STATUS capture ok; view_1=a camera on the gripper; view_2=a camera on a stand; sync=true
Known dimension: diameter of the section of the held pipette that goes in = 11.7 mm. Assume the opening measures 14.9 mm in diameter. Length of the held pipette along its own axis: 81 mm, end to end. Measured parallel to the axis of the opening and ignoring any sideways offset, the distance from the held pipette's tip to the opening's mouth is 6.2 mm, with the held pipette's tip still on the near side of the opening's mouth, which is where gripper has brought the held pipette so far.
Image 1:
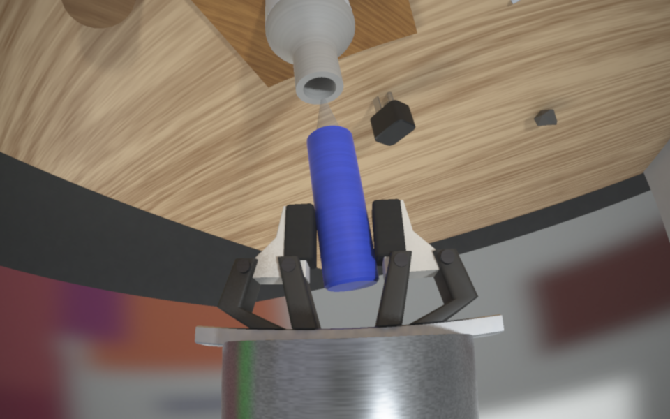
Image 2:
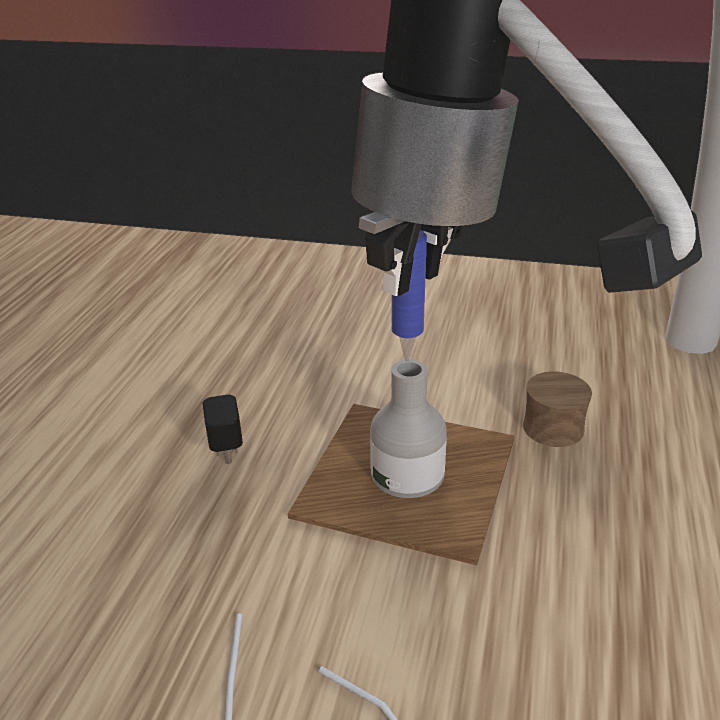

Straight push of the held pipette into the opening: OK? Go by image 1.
Not yet. Shift the held pipette 1 mm toward the viewer. Then push it straight in.
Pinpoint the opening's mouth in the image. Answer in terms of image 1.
(319, 88)
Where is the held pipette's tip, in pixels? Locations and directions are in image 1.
(323, 100)
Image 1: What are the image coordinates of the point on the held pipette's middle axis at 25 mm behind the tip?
(330, 146)
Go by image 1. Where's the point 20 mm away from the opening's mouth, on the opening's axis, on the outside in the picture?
(325, 123)
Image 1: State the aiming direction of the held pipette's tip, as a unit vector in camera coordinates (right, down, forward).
[-0.14, -0.91, 0.39]
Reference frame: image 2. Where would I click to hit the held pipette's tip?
(407, 360)
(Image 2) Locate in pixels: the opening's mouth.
(409, 369)
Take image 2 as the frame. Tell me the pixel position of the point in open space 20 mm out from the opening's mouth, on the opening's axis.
(409, 341)
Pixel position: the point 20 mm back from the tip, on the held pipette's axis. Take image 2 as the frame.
(407, 331)
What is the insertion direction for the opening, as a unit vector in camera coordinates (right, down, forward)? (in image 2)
[0.02, 0.83, 0.55]
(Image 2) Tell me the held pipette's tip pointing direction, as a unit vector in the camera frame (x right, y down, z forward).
[0.02, 0.83, 0.55]
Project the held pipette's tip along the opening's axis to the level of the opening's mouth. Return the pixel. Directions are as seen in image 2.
(406, 369)
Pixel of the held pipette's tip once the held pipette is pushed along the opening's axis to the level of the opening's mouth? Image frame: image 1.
(321, 90)
